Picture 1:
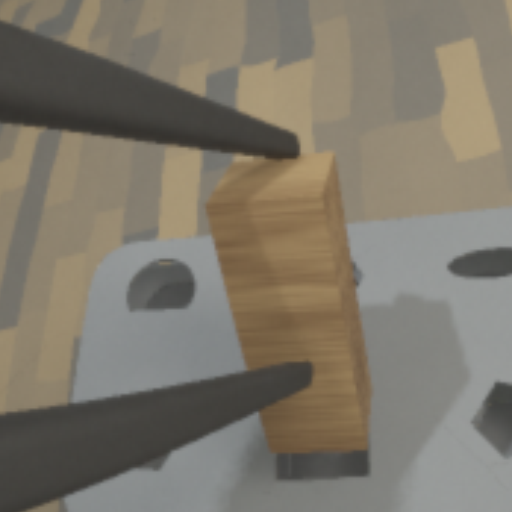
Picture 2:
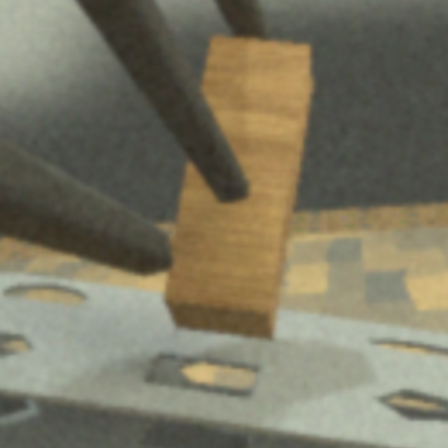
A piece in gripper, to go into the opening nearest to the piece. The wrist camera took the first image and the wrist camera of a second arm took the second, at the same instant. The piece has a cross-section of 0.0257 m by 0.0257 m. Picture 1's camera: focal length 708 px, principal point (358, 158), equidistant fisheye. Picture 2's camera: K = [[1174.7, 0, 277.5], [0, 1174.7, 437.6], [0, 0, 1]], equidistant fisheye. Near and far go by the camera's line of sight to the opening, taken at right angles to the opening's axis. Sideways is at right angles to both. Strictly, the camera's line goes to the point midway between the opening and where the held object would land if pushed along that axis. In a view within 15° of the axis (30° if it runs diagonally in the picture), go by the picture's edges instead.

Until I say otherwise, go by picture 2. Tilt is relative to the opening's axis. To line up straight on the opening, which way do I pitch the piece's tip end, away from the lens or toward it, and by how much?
Away from the lens, 31.0°

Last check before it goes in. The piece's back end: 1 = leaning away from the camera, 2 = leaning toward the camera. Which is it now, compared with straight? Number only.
1

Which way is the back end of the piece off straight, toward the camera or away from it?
Away from the camera, by 31.0°.

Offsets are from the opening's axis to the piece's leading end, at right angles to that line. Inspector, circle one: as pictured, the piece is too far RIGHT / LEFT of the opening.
Right

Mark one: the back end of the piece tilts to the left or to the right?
right

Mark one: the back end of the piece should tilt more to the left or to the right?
left

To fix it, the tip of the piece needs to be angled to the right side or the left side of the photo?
It needs to be angled to the right side.
